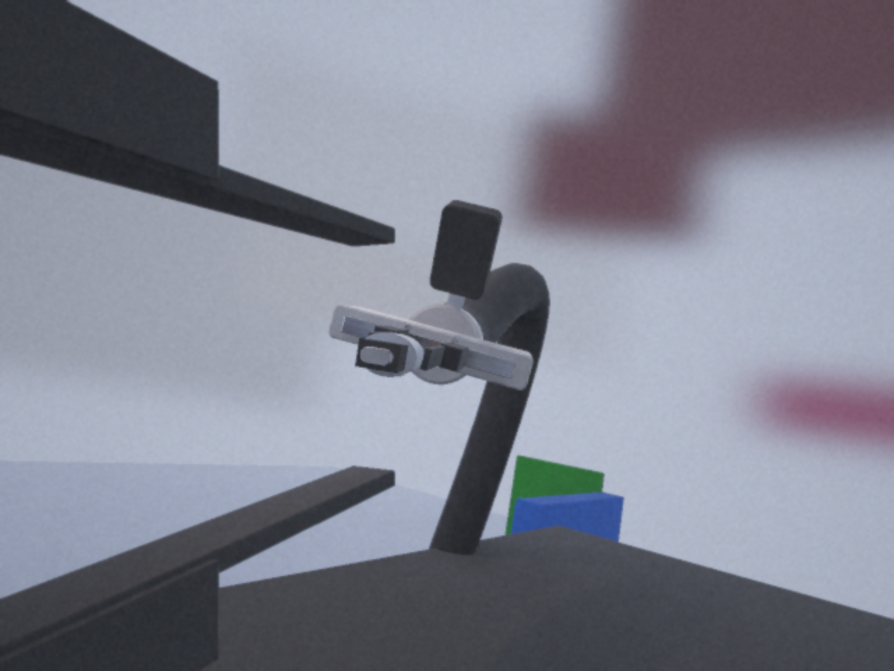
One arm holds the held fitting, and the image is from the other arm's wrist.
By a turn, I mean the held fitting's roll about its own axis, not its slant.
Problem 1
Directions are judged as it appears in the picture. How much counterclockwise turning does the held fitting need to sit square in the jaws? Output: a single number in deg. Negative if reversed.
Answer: -6
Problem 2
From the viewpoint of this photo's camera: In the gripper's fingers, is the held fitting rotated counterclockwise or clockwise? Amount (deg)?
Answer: Counterclockwise, 6°
